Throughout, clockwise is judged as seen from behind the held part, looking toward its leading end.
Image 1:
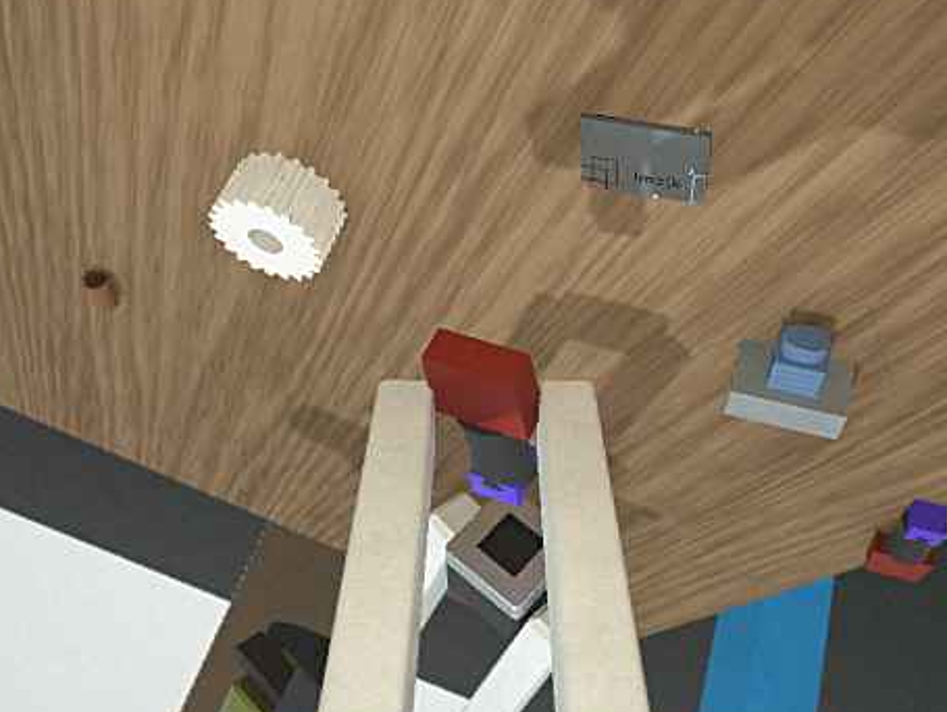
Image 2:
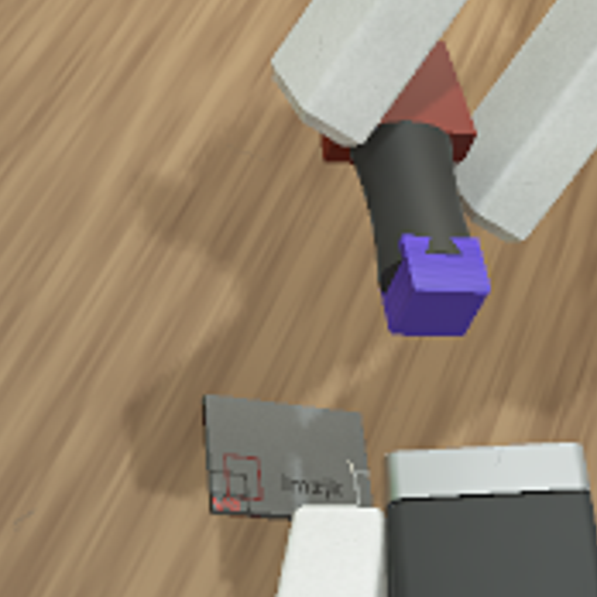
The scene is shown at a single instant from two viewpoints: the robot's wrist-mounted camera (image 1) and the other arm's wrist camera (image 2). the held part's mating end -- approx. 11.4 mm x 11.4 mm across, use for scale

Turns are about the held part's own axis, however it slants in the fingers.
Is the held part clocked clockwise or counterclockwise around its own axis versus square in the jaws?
clockwise
